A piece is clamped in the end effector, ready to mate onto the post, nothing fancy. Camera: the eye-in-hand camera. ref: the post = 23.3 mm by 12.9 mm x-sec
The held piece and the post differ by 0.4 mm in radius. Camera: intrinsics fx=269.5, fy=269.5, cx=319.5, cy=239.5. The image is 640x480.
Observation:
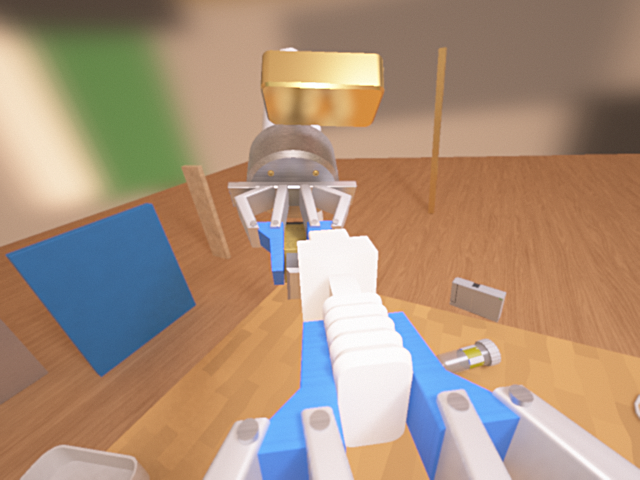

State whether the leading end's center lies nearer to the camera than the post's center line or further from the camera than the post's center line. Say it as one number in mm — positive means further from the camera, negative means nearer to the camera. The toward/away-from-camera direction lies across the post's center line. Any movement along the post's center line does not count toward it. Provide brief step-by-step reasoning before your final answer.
Leading end at (327, 255), post at (297, 285)
Gap along the axis ≈ 2.8 mm
Pushed straight on, it lands at (327, 253)
Its miss has a component of 27.3 px nearer to the camera
Scale that way ≈ 1.43 px/mm
Offset = 27.3 / 1.43 = 19.1 mm
=> -19.1
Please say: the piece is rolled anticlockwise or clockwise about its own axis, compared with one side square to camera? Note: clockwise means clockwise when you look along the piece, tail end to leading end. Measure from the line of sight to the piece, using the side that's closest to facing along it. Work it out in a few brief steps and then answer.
Across its leading end, its midline runs from (309, 256) to (345, 253)
Square to the camera, that would run from (310, 260) to (345, 249)
So it's rolled about 14° clockwise
=> clockwise
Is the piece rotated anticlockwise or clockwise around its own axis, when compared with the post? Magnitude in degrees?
3° anticlockwise
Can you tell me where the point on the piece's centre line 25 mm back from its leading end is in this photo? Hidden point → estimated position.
(334, 276)
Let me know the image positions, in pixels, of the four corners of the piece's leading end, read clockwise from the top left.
(308, 231), (345, 228), (345, 276), (311, 279)
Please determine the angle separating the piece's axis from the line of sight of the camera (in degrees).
27
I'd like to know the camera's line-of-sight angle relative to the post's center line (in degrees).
33
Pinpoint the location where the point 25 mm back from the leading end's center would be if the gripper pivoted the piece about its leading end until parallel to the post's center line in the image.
(334, 276)
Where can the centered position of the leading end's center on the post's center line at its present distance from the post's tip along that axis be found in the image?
(297, 288)
